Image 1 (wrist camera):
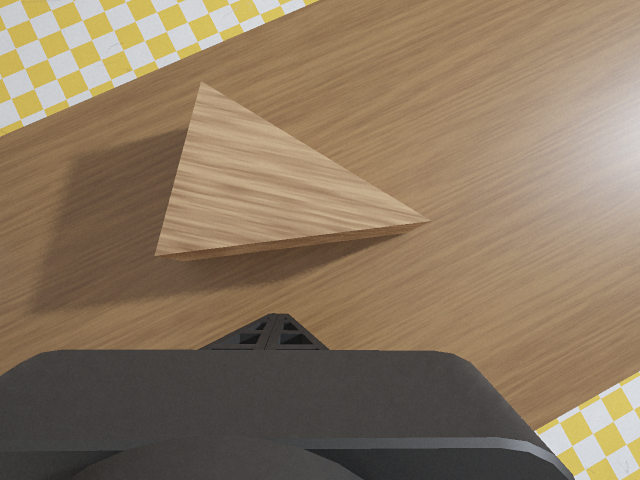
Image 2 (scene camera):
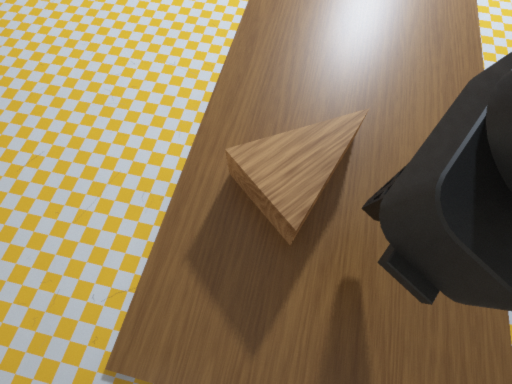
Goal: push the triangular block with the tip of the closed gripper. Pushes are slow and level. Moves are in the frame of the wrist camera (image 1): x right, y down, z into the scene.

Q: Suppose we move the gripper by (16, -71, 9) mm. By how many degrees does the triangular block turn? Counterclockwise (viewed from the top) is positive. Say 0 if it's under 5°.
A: 45

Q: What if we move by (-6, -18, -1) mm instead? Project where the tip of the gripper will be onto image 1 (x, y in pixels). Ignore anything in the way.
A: (264, 280)

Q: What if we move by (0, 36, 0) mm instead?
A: (278, 417)

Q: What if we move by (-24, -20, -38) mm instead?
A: (182, 287)
